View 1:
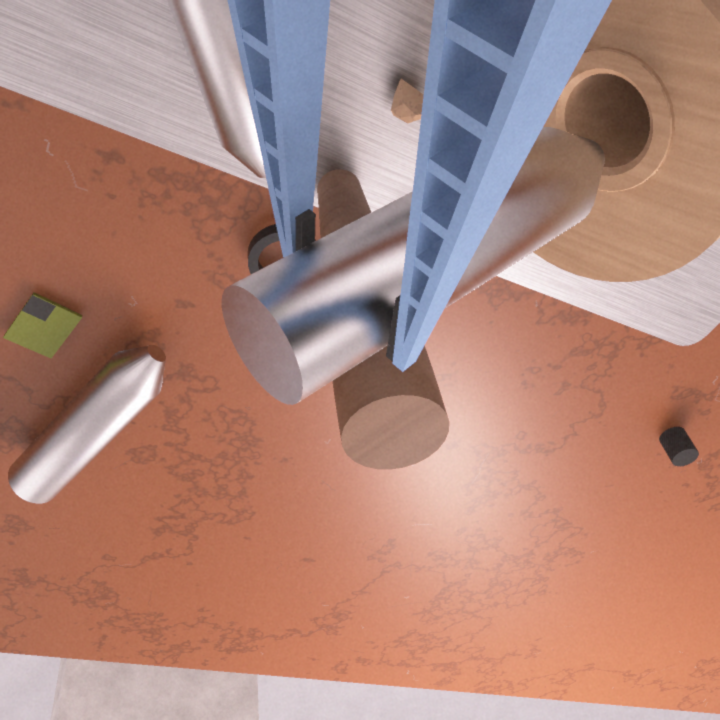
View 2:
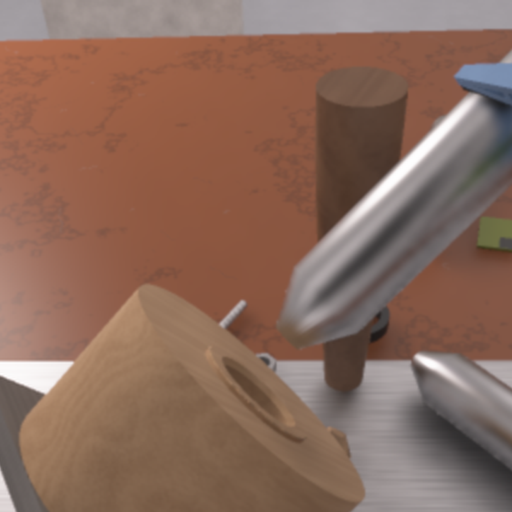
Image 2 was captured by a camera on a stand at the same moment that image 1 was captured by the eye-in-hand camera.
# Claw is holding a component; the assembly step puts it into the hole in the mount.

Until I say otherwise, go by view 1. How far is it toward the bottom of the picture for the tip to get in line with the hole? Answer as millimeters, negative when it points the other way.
-6.2
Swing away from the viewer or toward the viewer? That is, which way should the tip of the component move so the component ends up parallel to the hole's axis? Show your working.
If it were straight, the component would be seen about 38° from end-on
It's seen about 40° from end-on
Its back end leans 40 - 38 = 2° away from the viewer, so its tip points toward the viewer
Answer: away
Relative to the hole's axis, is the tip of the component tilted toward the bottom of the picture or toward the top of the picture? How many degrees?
down, 2°
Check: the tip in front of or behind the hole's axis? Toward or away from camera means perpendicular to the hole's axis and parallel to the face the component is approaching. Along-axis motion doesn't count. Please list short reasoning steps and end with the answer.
View 1: tip at (589,157), hole at (602,124)
View 2: tip at (286,337), hole at (259,391)
Let g be the gap along the axis, d the offset away from view 1's camera, and s the offset downward in view 1
s ≈ 6.2 mm
In view 1 it looks 7.3 mm out along the axis: 0.59 g + 0.81 d - 0.02 s = 7.3
In view 2 it looks 18.4 mm out along the axis: 0.98 g + 0.19 d - 0.02 s = 18.4
Solving: g = 19.9 mm, d = -5.4 mm
Answer: in front
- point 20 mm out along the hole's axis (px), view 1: (565,147)
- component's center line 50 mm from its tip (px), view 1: (473,223)
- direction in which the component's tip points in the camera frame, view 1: [0.75, -0.48, 0.47]
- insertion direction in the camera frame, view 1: [0.71, -0.50, 0.50]
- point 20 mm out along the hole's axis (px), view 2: (300,348)
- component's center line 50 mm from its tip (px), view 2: (402,225)
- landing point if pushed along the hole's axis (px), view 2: (244,382)
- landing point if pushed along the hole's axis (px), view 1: (625,132)
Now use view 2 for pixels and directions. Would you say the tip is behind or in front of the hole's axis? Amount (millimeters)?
in front, 5.9 mm
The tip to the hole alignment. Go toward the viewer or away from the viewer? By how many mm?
away, 5.9 mm
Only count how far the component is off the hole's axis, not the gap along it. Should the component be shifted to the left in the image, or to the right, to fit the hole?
It should be shifted to the right.
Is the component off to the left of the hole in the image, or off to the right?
It's off to the left.
